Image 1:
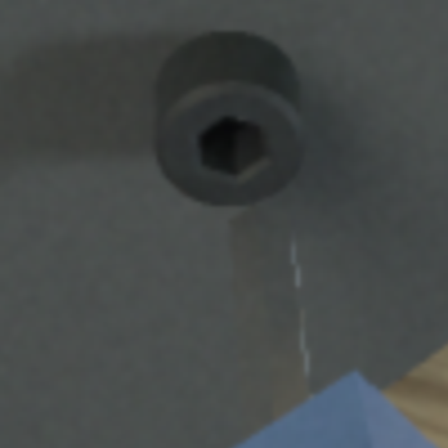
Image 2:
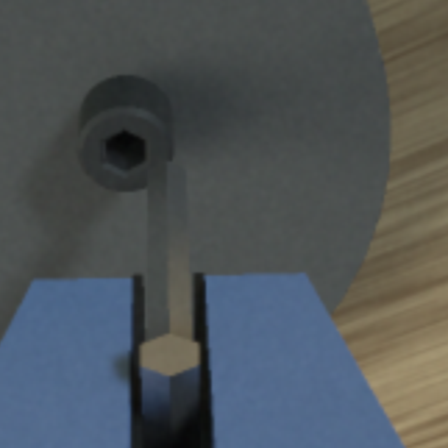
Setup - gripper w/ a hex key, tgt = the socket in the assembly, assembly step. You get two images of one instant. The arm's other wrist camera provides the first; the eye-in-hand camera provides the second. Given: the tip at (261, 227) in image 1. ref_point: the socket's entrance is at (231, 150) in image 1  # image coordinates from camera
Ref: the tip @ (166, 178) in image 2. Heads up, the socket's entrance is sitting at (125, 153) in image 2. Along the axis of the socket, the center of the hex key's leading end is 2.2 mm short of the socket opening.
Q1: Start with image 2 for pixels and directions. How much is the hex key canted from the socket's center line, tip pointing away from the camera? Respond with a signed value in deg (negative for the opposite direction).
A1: 0
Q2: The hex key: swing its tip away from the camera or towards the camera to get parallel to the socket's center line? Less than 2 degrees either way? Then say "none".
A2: none
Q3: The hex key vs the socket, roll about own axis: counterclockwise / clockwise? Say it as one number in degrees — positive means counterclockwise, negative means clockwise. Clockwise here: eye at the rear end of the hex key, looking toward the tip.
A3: 0
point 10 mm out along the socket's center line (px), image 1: (240, 288)
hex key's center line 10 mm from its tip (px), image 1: (273, 373)
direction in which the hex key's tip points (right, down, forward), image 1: [-0.08, -0.49, 0.87]
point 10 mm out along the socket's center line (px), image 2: (123, 235)
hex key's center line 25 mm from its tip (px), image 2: (170, 420)
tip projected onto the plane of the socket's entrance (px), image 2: (166, 161)
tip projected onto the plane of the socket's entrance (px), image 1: (259, 198)
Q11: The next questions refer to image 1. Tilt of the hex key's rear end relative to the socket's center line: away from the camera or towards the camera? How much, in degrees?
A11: 0 degrees
